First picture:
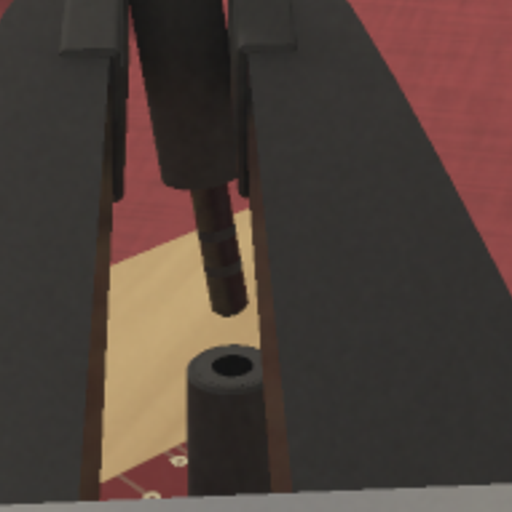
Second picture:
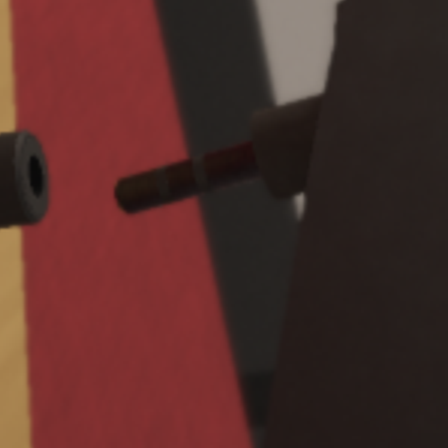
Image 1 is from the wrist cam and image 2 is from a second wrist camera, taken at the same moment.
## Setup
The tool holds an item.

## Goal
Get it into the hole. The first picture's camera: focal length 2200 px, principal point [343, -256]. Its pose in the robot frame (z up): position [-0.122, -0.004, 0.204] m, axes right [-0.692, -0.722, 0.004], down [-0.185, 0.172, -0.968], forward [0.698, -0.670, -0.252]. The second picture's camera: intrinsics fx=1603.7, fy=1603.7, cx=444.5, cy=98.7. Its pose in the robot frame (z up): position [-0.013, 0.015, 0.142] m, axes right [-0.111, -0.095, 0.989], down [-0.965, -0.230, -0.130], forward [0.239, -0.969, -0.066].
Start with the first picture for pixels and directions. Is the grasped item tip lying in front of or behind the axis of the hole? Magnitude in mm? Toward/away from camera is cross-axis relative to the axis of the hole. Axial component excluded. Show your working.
The first picture: tip at [230, 310], hole at [232, 366]
The second picture: tip at [119, 198], hole at [35, 176]
Let g be the gap along the axis, d the offset away from the first picture's camera, and s the offset to the right in the first picture
s ≈ -0.1 mm
In the first picture it looks 4.9 mm out along the axis: 0.86 g + 0.51 d = 4.9
In the second picture it looks 2.9 mm across the axis (down is positive): -0.59 d + 0.81 s = 2.9
Solving: g = 8.7 mm, d = -5.1 mm
Answer: 5.1 mm in front
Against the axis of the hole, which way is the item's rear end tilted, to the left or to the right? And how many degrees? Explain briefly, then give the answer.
Tip at [230, 310]
20 mm back along its center line: [194, 109]
If it were straight, that would be at [228, 109]
The difference has a component of 34.0 px to the left
At about 11.2 px/mm, that's 34.0 / 11.2 = 3.0 mm
Its rear end leans asin(3.0 / 20) = 9° that way, so its tip points to the right
Answer: 9 degrees left
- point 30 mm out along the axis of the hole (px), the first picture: [229, 73]
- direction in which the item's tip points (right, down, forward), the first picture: [0.15, 0.96, 0.22]
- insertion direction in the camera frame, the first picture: [0.00, 0.97, 0.25]
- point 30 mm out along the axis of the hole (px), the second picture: [355, 134]
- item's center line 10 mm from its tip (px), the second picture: [224, 168]
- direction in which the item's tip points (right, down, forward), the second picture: [-0.95, 0.27, 0.12]
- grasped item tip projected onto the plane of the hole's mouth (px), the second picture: [24, 210]
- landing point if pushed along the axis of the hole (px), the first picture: [231, 394]
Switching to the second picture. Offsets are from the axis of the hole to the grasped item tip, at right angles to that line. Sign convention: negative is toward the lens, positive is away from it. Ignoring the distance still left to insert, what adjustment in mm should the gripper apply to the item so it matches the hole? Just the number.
4.1
